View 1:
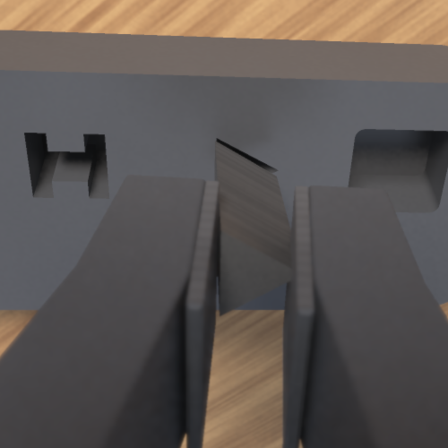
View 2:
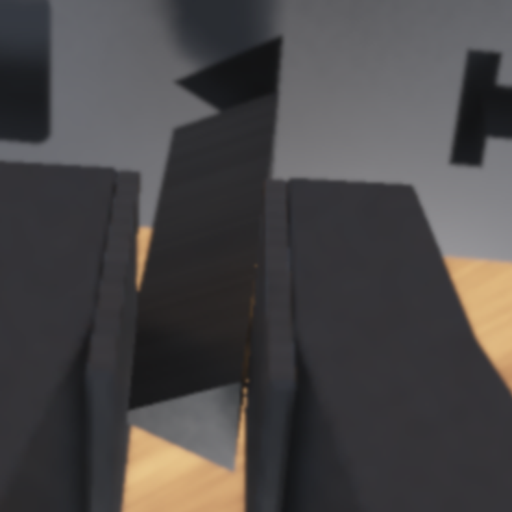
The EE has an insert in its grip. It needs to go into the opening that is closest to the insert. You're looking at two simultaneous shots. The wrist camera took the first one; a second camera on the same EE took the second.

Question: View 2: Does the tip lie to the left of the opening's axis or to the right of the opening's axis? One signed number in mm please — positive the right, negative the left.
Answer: +0.6
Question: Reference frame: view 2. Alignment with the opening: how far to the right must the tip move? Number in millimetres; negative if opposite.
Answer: -0.6
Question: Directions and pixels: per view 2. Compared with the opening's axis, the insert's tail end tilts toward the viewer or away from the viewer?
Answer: away
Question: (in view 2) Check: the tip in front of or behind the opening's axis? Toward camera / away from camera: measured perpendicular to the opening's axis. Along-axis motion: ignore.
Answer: behind
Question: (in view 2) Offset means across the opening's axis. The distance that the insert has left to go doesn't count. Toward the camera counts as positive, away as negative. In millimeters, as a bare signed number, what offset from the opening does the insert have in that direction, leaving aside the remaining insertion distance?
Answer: -2.1
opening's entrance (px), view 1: [236, 169]
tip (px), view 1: [235, 175]
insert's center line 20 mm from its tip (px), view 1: [242, 232]
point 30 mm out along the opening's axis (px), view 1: [243, 309]
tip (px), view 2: [241, 135]
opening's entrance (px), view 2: [243, 88]
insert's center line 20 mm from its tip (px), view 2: [214, 306]
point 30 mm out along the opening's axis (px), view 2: [209, 266]
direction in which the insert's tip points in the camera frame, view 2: [0.10, -0.69, 0.72]
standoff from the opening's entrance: 4.9 mm
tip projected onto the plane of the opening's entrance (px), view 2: [245, 111]
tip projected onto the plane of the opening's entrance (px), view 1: [234, 157]
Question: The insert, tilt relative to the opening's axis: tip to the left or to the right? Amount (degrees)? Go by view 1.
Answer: left, 1.6°
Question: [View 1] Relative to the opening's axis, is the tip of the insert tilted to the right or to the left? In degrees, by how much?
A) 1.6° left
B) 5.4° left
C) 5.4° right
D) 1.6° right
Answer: A
